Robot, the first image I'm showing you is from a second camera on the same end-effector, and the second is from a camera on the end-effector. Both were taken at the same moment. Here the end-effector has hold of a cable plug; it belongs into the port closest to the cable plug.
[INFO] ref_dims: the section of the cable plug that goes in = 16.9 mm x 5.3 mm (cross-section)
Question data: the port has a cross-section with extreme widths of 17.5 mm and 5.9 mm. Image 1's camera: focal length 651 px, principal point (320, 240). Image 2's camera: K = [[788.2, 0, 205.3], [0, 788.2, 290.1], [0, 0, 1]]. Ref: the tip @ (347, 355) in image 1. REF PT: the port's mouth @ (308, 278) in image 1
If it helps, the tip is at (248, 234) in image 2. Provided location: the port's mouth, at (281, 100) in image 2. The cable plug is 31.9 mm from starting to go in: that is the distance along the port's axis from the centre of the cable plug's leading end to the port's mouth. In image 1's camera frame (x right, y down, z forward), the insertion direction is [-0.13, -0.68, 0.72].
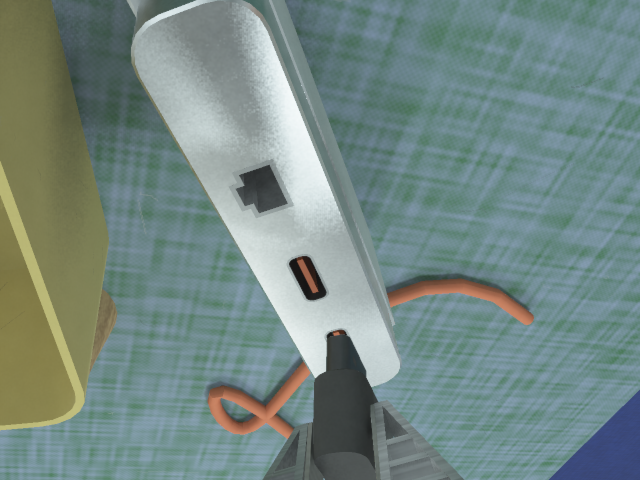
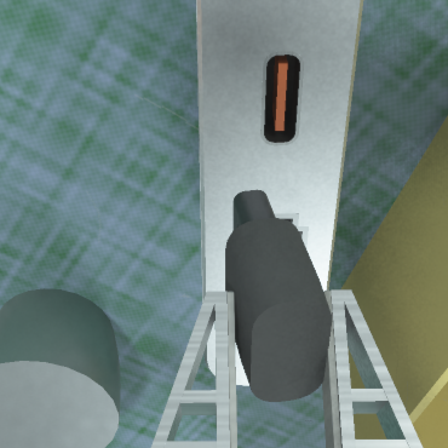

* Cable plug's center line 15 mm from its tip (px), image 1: (347, 418)
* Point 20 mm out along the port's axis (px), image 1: (318, 338)
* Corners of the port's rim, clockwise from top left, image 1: (286, 260), (308, 253), (328, 295), (308, 302)
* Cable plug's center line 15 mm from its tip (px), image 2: (270, 296)
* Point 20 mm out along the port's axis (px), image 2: (290, 159)
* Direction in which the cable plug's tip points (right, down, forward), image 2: [-0.16, -0.64, 0.75]
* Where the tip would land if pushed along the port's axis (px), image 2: (241, 130)
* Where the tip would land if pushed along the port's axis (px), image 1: (327, 255)

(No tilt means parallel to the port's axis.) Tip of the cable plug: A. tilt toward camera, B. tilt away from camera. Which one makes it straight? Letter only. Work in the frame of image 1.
B

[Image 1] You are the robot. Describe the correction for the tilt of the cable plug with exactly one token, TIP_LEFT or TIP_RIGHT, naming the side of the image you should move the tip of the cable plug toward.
TIP_LEFT

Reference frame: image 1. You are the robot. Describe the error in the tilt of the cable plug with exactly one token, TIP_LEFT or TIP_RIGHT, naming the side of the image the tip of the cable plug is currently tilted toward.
TIP_RIGHT

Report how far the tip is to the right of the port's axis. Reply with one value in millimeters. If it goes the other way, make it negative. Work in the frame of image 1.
6

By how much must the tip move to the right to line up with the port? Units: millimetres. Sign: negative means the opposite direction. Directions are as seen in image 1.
-6

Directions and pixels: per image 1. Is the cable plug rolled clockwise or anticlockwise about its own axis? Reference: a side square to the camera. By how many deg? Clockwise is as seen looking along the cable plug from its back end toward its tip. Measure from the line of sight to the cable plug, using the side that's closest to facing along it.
15° anticlockwise

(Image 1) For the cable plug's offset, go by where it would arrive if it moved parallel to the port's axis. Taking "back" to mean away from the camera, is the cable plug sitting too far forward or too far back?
too far forward

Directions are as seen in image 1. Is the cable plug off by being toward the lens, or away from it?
Toward the lens, 7 mm.

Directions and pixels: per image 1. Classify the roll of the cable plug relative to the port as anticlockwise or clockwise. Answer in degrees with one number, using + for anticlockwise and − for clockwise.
0
